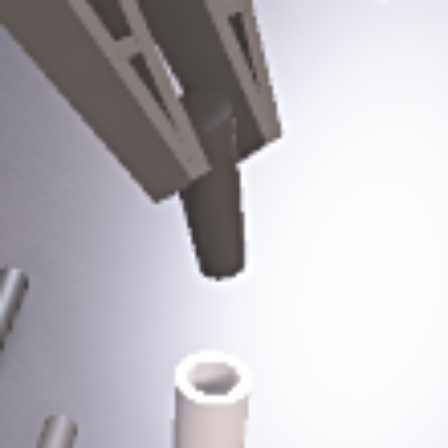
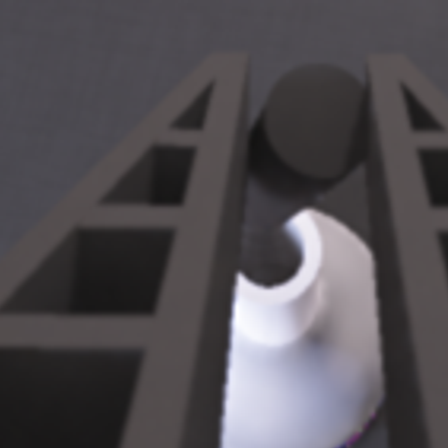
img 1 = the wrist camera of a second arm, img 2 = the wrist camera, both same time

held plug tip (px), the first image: (222, 262)

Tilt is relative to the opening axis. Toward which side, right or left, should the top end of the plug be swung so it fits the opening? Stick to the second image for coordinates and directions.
left

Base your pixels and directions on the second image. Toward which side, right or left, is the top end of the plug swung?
right
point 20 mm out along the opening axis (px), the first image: (219, 306)

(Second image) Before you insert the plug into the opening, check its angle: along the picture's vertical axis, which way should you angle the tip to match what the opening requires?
Down

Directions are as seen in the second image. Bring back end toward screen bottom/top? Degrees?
Toward screen top, 3°
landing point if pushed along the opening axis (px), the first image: (213, 377)
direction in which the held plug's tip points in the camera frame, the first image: [0.19, 0.59, 0.78]
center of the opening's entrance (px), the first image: (213, 377)
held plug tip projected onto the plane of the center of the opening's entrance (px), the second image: (269, 250)
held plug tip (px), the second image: (262, 194)
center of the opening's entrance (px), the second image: (269, 249)
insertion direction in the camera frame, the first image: [-0.01, 0.67, 0.74]
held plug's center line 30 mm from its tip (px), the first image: (201, 140)
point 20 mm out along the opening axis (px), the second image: (265, 216)
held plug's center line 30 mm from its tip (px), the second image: (309, 135)
